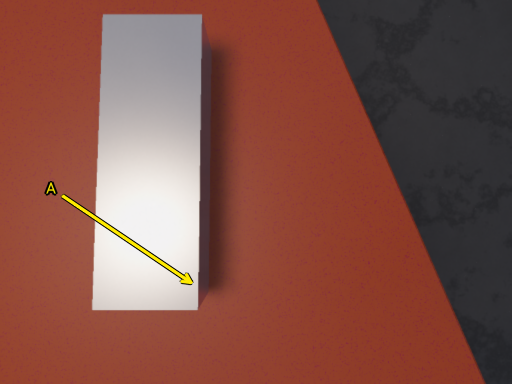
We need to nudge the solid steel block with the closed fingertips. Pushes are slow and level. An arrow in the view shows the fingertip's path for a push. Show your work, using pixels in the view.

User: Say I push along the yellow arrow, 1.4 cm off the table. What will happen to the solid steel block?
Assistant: Center of mass: [159, 163]
Path: [63, 196] to [190, 282]
Looking along the push, its line passes 5.8 cm right of the center of mass.
Pushing on the right turns it counterclockwise.
Answer: It slides, and turns counterclockwise by about 35° (seen from above).
